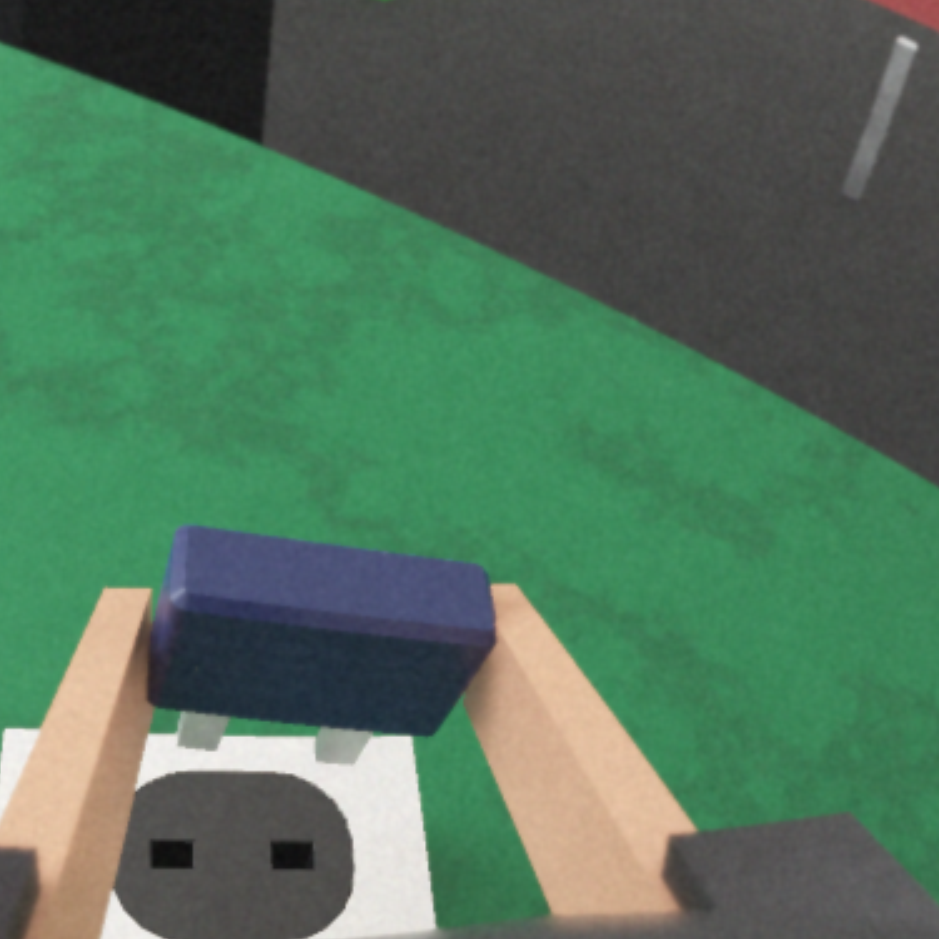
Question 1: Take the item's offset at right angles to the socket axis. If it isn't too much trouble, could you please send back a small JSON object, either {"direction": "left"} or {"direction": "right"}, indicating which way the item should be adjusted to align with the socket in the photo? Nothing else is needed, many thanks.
{"direction": "left"}
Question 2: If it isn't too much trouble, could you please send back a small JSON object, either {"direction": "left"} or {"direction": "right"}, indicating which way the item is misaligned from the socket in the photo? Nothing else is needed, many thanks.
{"direction": "right"}
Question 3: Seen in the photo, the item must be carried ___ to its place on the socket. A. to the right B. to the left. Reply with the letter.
B
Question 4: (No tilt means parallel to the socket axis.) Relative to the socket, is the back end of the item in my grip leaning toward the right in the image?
Yes
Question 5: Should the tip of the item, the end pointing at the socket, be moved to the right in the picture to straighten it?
Yes
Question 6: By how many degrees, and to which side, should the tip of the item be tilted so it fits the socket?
7° to the right
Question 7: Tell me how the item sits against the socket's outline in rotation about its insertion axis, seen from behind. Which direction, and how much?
Clockwise, 2 degrees
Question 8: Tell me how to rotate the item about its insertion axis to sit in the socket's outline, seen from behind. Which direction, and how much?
Counterclockwise, 2 degrees
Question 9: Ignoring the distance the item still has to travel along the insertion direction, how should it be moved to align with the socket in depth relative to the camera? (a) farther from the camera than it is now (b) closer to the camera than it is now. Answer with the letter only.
b
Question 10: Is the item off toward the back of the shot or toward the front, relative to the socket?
Toward the back
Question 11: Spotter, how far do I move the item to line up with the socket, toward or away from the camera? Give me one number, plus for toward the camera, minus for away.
+3.9 mm
